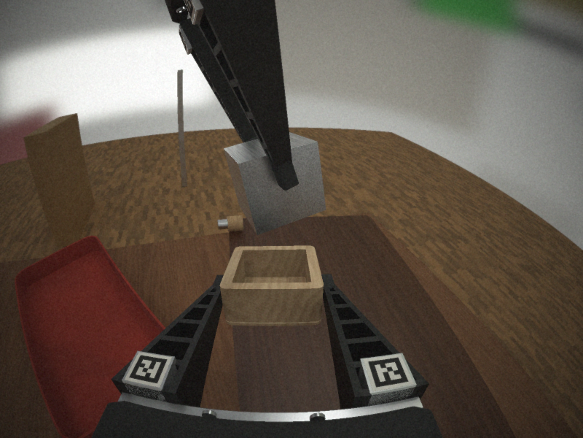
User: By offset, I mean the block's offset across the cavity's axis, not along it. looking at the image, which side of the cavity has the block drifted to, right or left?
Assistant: right

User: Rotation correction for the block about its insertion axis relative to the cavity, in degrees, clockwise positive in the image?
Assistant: +21

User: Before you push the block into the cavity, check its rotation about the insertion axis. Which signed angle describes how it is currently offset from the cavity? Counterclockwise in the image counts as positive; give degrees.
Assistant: +21°

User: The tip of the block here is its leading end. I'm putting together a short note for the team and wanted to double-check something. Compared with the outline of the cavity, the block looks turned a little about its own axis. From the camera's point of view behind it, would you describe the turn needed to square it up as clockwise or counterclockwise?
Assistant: Clockwise

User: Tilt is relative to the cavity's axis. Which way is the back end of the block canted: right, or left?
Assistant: It's canted left.

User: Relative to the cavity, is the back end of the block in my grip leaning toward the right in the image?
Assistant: No

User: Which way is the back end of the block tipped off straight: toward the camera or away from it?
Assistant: The back end is tipped toward the camera.

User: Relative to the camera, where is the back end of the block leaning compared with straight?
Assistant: Toward the camera

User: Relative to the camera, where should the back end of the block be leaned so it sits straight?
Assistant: Away from the camera

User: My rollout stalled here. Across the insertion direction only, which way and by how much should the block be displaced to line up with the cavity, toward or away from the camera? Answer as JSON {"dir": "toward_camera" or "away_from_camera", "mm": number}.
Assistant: {"dir": "toward_camera", "mm": 4.4}

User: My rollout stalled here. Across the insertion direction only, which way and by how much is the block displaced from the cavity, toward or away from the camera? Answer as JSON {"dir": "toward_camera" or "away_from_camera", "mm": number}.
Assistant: {"dir": "away_from_camera", "mm": 4.4}

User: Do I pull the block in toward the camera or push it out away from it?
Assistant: Pull it in toward the camera, 4.4 mm.
